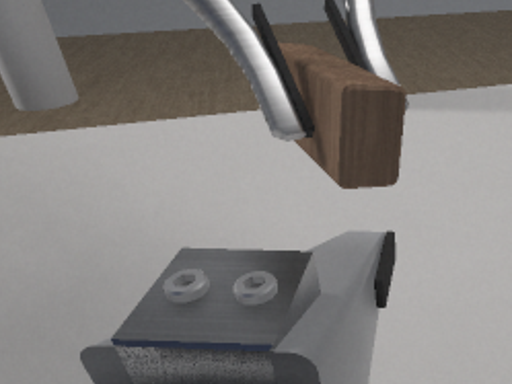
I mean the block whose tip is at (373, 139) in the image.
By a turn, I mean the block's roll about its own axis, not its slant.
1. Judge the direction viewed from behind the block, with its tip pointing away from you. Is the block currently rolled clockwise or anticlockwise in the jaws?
Anticlockwise

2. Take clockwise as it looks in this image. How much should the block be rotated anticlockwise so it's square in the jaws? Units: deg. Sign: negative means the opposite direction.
10

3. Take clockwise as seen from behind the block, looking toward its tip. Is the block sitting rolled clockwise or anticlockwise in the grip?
Anticlockwise

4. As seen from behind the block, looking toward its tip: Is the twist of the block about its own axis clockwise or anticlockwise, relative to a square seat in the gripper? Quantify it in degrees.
Anticlockwise, 10°
